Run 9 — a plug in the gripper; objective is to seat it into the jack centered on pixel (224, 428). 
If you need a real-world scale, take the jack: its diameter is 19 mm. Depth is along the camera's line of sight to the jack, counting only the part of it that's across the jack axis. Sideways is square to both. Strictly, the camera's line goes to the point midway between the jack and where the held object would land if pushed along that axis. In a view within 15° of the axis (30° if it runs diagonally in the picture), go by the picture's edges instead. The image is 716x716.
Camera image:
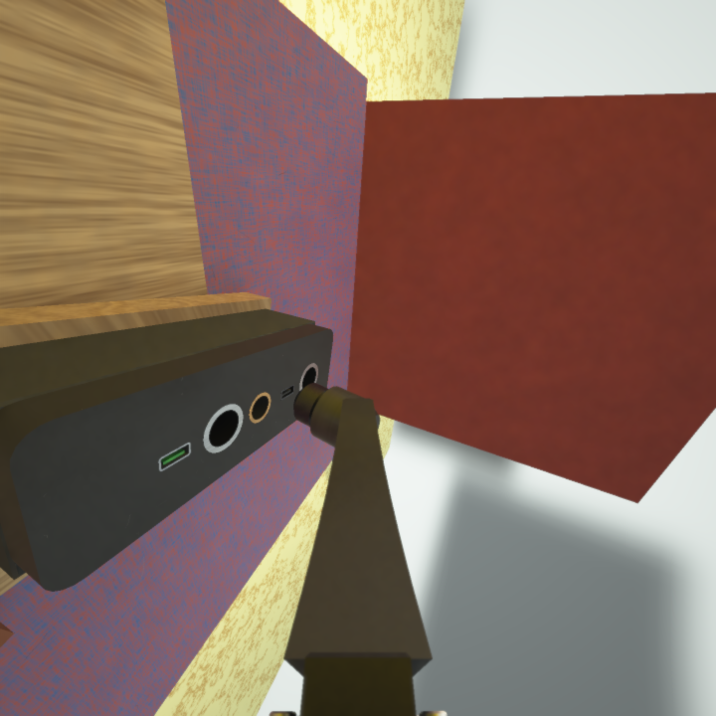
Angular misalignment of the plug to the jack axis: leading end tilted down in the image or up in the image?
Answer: Up
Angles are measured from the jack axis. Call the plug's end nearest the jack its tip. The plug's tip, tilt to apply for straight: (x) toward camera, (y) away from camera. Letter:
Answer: x
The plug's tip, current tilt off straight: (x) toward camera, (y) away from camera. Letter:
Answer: y
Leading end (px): (303,399)
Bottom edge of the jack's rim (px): (215,446)
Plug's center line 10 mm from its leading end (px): (320,408)
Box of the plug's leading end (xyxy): [293, 386, 312, 412]
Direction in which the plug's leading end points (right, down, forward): [-0.85, -0.31, 0.43]
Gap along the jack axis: 36 mm
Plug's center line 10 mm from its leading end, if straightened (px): (321,406)
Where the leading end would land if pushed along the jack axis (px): (241,377)
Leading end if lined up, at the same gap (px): (285,454)
